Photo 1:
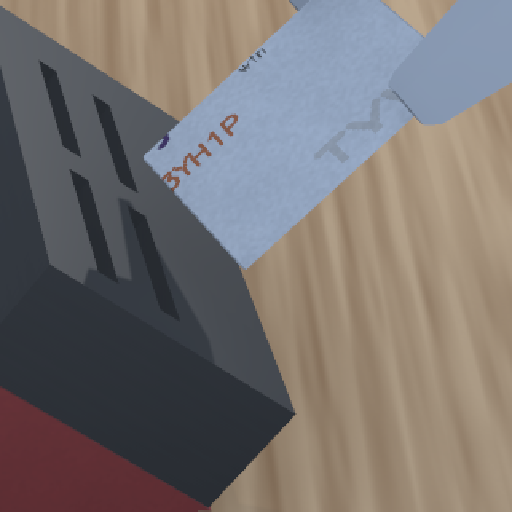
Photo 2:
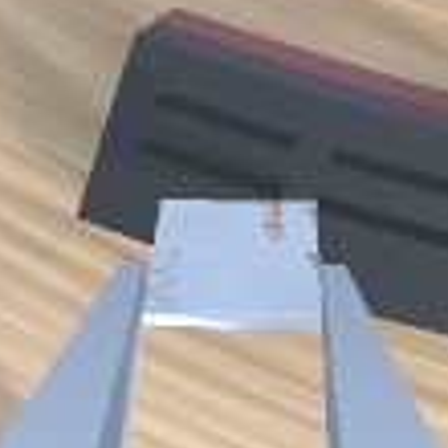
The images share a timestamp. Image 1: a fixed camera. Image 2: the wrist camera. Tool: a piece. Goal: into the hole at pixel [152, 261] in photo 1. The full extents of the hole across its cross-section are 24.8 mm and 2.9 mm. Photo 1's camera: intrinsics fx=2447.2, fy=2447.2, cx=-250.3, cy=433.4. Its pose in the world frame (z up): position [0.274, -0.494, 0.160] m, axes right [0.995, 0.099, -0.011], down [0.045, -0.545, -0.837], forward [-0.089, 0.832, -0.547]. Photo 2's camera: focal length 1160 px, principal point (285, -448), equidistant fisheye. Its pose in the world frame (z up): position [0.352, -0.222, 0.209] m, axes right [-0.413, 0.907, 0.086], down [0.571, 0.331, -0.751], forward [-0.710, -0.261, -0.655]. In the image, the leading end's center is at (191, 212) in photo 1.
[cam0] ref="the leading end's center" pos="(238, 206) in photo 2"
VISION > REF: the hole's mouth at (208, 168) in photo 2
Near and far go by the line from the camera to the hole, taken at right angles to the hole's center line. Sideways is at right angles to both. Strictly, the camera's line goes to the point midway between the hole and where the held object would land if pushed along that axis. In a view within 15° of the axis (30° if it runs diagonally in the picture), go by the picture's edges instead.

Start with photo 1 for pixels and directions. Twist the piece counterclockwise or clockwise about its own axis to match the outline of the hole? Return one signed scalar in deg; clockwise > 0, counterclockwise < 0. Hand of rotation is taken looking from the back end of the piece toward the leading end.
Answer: +16

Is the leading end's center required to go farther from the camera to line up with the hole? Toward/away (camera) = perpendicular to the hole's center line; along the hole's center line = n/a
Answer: No

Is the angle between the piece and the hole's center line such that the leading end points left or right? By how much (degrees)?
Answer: 7° left

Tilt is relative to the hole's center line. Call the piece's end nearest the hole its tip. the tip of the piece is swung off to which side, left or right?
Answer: left

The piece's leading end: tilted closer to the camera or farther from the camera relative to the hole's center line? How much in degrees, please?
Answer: 15° closer

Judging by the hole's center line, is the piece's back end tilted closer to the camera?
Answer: No
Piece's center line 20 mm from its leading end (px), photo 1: (321, 92)
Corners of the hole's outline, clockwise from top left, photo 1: (126, 204), (145, 216), (180, 321), (160, 309)
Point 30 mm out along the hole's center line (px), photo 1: (325, 61)
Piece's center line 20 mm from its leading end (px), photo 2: (234, 274)
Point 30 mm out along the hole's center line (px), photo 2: (172, 218)
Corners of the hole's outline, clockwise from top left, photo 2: (139, 135), (284, 184), (278, 199), (134, 150)
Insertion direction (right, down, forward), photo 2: [0.10, 0.27, 0.96]
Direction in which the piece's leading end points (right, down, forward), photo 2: [-0.01, 0.02, 1.00]
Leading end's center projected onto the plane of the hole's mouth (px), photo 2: (242, 197)
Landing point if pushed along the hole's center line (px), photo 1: (163, 245)

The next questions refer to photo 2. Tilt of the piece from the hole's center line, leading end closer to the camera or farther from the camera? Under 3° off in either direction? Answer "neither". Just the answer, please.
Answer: Closer

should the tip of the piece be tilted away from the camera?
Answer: yes
